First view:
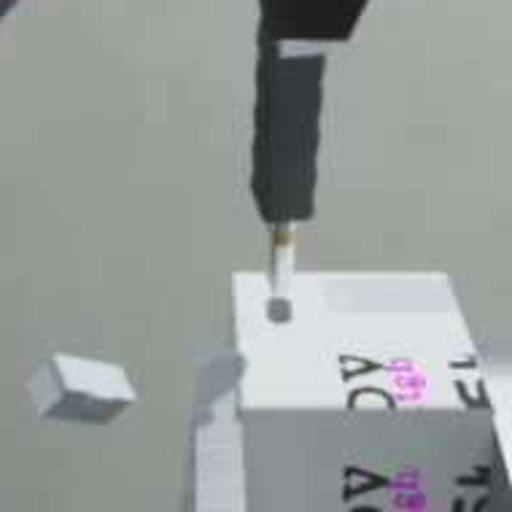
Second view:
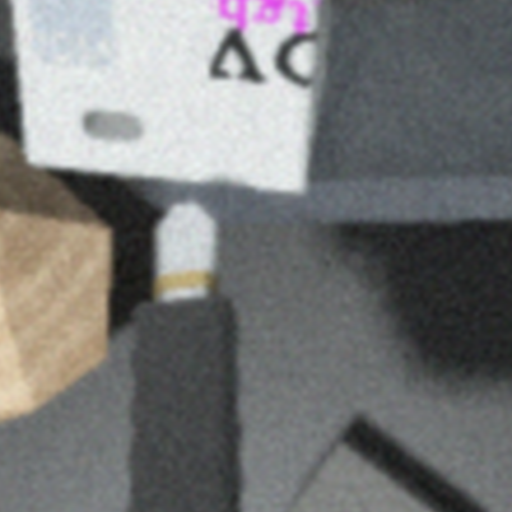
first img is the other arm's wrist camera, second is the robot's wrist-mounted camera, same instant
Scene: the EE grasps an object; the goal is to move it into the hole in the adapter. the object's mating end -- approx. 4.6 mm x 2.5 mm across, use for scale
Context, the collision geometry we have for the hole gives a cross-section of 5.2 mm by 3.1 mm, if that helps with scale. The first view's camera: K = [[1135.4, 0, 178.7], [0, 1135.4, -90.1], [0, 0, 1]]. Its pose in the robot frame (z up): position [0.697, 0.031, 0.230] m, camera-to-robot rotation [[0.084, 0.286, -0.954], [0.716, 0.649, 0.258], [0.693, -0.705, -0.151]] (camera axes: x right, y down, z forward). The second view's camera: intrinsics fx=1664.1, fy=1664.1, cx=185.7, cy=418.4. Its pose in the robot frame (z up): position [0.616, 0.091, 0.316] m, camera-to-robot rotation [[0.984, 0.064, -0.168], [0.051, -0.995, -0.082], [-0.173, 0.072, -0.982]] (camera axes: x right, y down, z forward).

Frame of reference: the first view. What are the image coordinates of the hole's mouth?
[278, 310]
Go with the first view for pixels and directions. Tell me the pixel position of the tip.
[276, 290]
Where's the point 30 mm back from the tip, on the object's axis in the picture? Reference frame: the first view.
[290, 53]
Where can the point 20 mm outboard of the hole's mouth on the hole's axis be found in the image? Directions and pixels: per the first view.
[283, 153]
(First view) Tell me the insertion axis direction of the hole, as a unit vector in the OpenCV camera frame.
[0.00, 0.96, 0.29]
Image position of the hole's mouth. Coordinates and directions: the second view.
[112, 126]
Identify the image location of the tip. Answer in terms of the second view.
[186, 209]
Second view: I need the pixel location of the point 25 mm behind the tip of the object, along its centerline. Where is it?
[186, 460]
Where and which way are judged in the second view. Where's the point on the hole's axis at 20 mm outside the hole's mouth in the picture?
[60, 302]
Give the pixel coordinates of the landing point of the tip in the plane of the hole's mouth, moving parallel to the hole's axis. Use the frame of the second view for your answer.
[201, 146]
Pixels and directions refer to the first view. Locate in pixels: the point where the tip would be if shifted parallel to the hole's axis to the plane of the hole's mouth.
[274, 351]
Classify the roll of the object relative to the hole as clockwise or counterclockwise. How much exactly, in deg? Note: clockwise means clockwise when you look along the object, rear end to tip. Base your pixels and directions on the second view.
counterclockwise, 10 degrees
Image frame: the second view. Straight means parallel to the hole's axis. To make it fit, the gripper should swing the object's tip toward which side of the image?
Right
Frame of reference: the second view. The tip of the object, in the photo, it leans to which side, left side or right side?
left
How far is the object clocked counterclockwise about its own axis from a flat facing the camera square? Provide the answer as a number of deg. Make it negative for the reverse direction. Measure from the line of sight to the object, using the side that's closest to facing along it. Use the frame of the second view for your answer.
+10
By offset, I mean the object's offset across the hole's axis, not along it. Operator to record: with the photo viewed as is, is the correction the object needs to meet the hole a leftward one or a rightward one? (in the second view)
Leftward
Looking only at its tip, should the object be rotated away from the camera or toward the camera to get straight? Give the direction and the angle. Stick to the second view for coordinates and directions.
Toward the camera, 2°
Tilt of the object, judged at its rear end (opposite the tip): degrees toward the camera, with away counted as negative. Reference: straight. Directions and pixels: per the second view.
2°
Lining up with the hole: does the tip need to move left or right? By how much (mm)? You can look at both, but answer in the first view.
right, 0.3 mm
